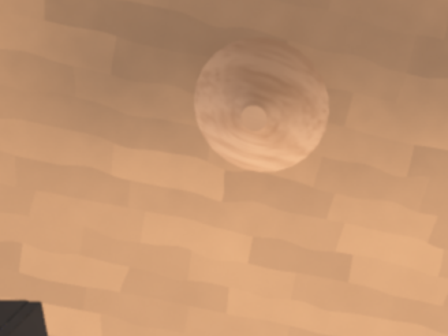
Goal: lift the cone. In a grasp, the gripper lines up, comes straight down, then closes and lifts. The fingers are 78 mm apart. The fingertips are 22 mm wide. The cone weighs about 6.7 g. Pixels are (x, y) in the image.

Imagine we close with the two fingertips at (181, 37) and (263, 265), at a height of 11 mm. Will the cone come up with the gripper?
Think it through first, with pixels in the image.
Way in: clear.
The fingers overlap it by 7 mm from their tips.
They meet a corner or a slope.
That's too steep for friction to hold.
Answer: No.
